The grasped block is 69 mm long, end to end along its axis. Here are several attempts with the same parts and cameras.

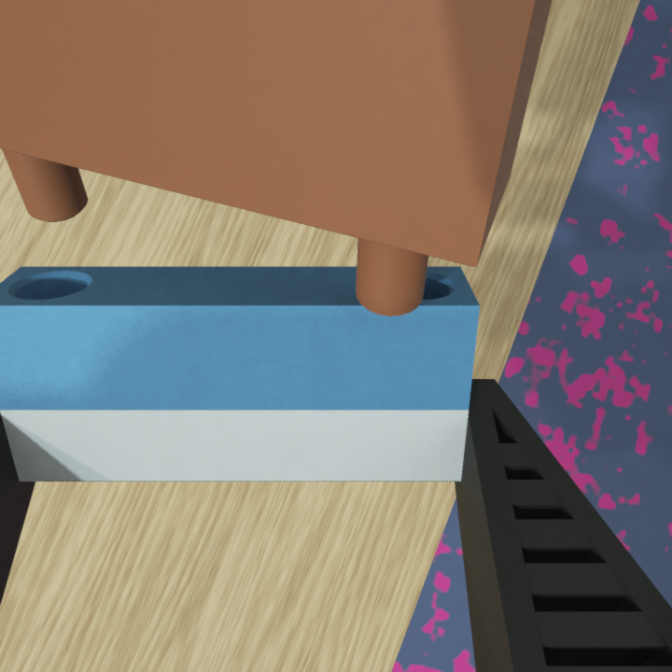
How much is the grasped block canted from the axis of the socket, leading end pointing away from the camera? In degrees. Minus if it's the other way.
20
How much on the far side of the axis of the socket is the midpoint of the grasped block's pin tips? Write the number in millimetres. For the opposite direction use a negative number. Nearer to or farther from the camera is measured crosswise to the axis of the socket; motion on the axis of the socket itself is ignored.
1.2

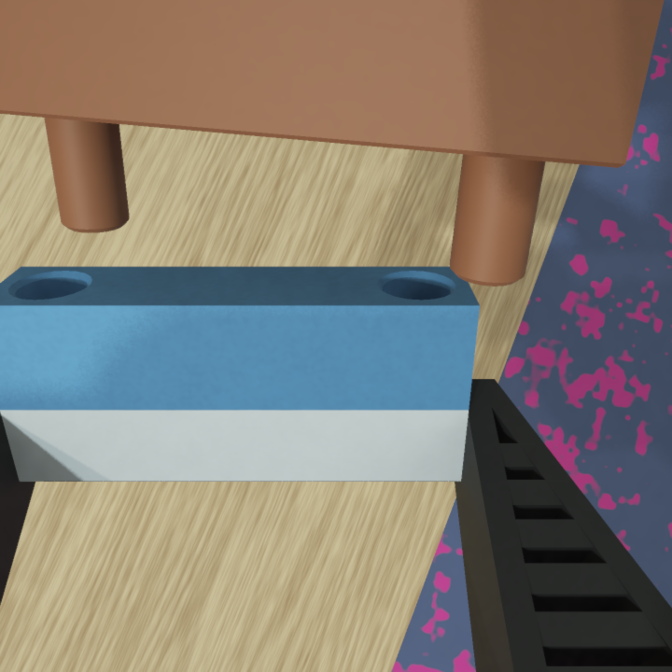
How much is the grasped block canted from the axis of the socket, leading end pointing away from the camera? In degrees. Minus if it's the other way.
1
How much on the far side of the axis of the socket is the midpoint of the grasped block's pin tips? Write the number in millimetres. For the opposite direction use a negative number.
-6.8

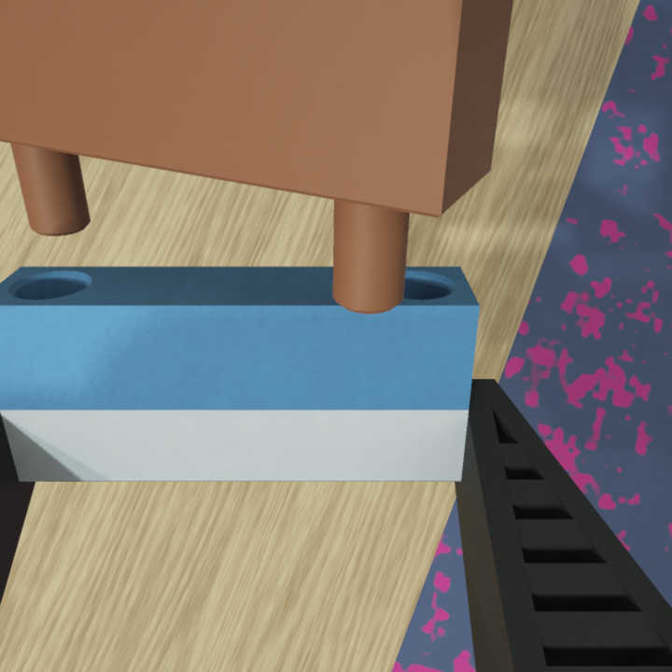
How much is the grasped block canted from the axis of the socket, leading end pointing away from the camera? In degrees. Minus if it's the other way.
4
